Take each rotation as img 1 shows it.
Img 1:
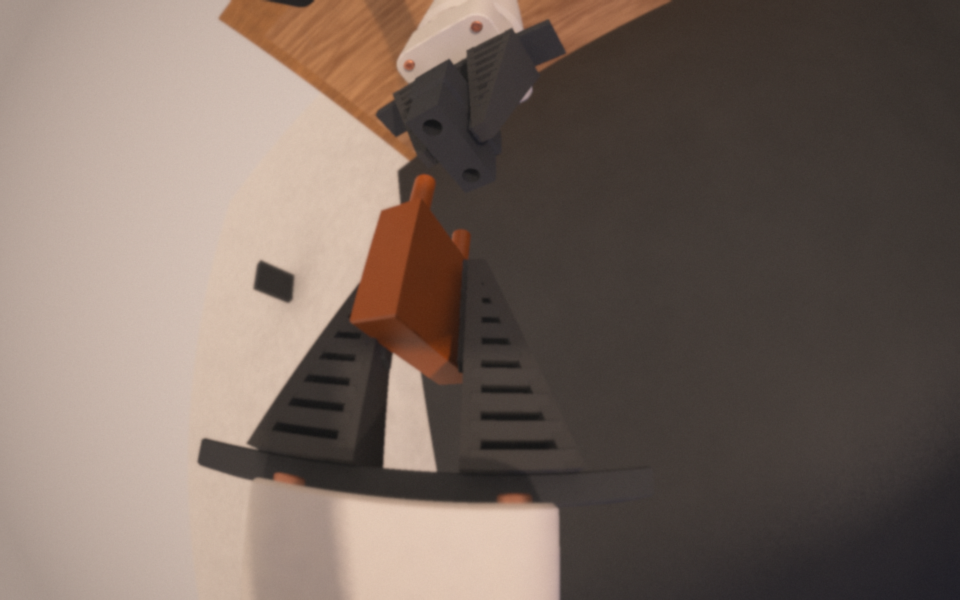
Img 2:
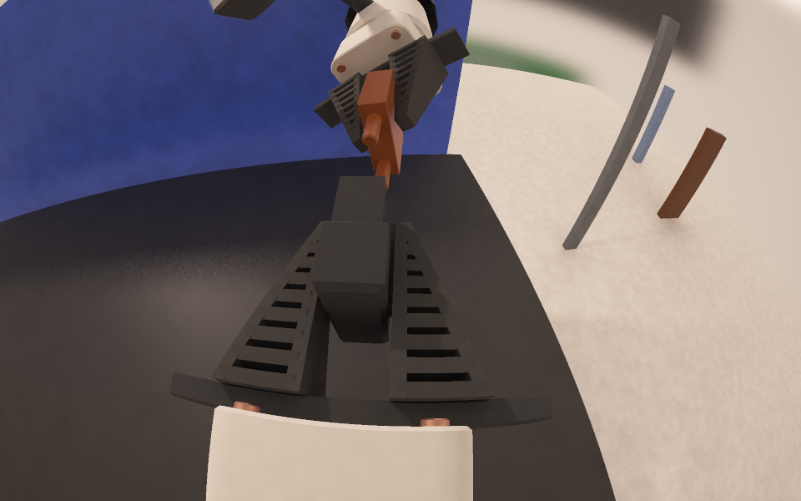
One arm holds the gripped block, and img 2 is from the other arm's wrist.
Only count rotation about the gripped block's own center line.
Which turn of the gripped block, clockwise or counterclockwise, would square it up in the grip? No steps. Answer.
Clockwise
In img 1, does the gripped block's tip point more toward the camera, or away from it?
Away
